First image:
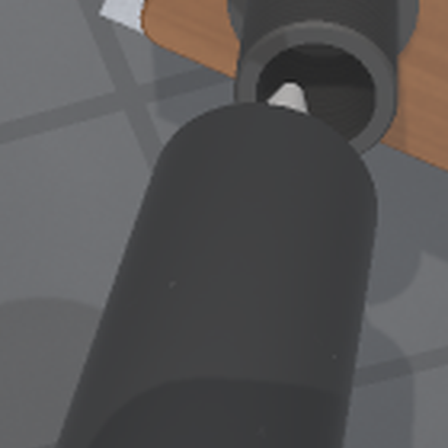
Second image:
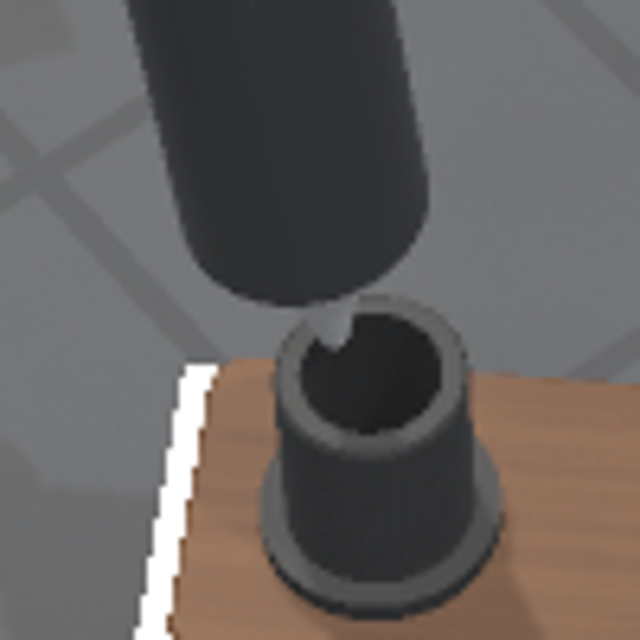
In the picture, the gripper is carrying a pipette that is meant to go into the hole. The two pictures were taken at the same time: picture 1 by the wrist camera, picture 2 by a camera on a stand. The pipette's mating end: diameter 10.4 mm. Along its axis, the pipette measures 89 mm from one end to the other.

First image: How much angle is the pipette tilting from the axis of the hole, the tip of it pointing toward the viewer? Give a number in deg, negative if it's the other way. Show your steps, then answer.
If it were straight, the pipette would be seen about 31° from end-on
It's seen about 31° from end-on
Its tail end leans 31 - 31 = 0°
So: 0
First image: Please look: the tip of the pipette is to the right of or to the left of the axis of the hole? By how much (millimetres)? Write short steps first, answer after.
Tip at [291, 93], hole at [315, 96]
Gap along the axis ≈ 3.0 mm
Pushed straight in, it lands at [292, 75]
Its miss has a component of 24.8 px to the left
Scale that way ≈ 11.2 px/mm
Offset = 24.8 / 11.2 = 2.2 mm
So: 2.2 mm left
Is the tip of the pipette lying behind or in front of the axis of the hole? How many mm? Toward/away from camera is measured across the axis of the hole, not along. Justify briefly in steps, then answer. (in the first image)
The first image: tip at [291, 93], hole at [315, 96]
The second image: tip at [334, 336], hole at [371, 373]
Let g be the gap along the axis, d the offset away from the first image's camera, and s the offset to the right in the first image
s ≈ -2.2 mm
In the first image it looks -0.1 mm out along the axis: 0.52 g + 0.85 d + 0.01 s = -0.1
In the second image it looks 2.9 mm out along the axis: 0.57 g - 0.81 d + 0.15 s = 2.9
Solving: g = 3.0 mm, d = -1.9 mm
So: 1.9 mm in front
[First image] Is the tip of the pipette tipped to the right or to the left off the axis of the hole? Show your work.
Tip at [291, 93]
30 mm back along its center line: [238, 301]
If it were straight, that would be at [270, 309]
The difference has a component of 32.2 px to the left
At about 13.6 px/mm, that's 32.2 / 13.6 = 2.4 mm
Its tail end leans asin(2.4 / 30) = 5° that way, so its tip points to the right
So: right
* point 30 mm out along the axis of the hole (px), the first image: [300, 308]
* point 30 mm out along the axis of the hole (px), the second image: [354, 133]
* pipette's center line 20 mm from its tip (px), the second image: [300, 180]
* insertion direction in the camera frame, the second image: [-0.01, 0.70, 0.71]
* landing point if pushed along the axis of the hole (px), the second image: [336, 359]
